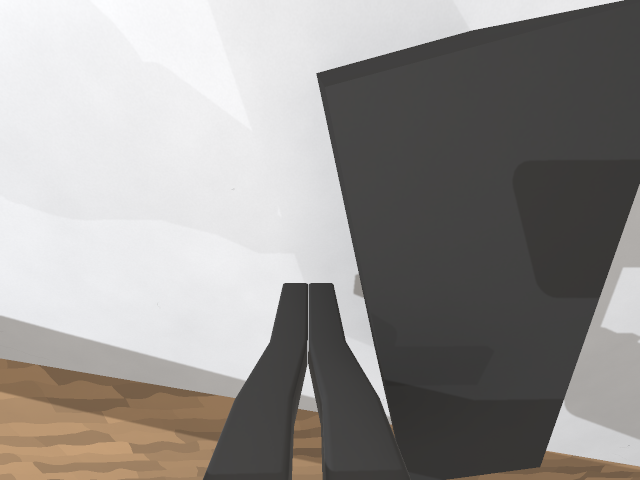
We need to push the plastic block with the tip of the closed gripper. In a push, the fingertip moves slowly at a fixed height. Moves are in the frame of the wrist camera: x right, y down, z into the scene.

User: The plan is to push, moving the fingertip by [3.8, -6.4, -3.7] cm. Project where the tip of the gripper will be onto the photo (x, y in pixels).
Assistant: [438, 92]

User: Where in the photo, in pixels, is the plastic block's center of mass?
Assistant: [434, 282]

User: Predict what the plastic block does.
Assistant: It slides, and turns clockwise by about 25° (seen from above).

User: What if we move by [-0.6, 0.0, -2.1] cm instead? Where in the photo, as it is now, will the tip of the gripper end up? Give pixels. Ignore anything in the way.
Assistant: [287, 307]

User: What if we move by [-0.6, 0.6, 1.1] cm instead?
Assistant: [294, 305]

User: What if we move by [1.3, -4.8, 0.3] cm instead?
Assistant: [340, 179]

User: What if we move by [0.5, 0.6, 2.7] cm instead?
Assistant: [320, 296]

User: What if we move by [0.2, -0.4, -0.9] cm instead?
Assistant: [313, 290]

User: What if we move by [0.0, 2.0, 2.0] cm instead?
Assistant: [309, 329]

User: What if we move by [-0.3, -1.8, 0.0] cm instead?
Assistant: [300, 252]
